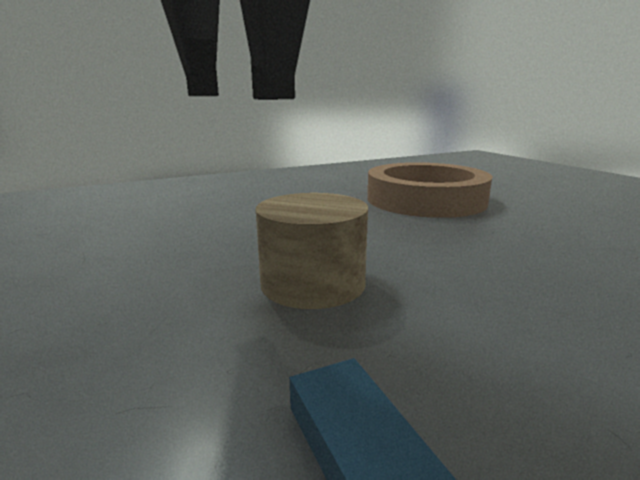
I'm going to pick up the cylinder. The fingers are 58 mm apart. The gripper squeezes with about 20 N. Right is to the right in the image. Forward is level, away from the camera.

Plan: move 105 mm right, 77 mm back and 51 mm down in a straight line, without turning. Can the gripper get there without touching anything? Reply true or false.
true
